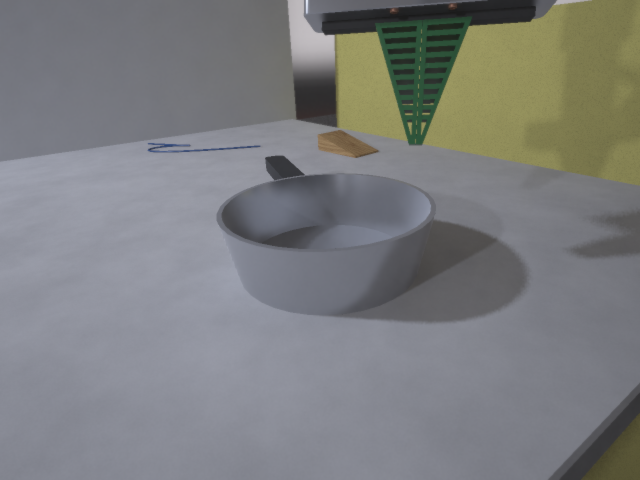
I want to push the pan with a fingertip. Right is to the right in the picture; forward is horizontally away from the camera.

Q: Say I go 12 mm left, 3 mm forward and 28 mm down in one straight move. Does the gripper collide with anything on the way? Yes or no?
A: No
